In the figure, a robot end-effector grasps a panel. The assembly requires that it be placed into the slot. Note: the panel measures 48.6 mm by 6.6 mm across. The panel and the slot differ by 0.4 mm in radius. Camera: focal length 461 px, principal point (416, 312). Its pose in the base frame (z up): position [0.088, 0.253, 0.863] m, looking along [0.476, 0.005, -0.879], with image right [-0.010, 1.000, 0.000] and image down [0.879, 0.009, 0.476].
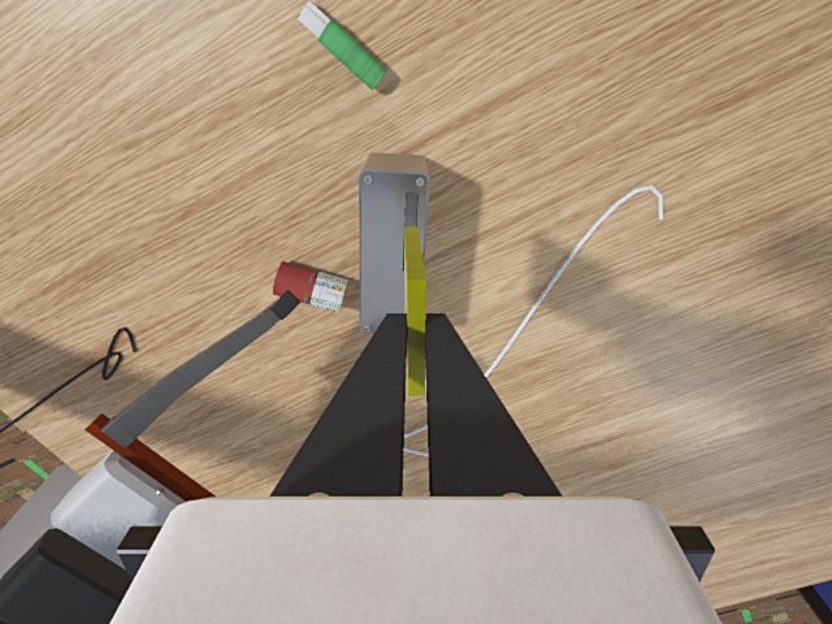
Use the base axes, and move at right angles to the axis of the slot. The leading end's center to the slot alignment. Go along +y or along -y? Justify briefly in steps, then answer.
Move right ≈ -1.3 mm, along [0.02, 1.00, 0.00]
Move to the far side ≈ 1.5 mm, along [1.00, -0.02, 0.00]
y: -1.3 × 1.0 + 1.5 × -0.02 = -1.3 mm
Answer: -y
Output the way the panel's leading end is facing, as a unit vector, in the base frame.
[0.02, -0.04, -1.00]
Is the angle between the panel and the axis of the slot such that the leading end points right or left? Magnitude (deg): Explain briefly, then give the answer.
Leading end at (411, 275)
50 mm back along its center line: (415, 325)
If it were straight, that would be at (410, 328)
The difference has a component of 5.0 px right
At about 2.58 px/mm, that's 5.0 / 2.58 = 1.9 mm
Its tail end leans asin(1.9 / 50) = 2° that way, so its leading end points left
Answer: Left, 2°
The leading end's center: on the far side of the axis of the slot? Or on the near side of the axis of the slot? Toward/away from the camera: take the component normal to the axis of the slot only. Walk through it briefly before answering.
Leading end at (411, 275), slot at (410, 234)
Gap along the axis ≈ 65.6 mm
Pushed straight in, it lands at (412, 231)
Its miss has a component of 2.4 px to the near side
Scale that way ≈ 1.58 px/mm
Offset = 2.4 / 1.58 = 1.5 mm
Answer: Near side
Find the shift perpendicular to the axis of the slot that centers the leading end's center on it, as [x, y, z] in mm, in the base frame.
[1.5, -1.3, 0.0]
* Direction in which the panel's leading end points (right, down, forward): [-0.04, -0.45, 0.89]
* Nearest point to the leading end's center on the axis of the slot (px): (408, 278)
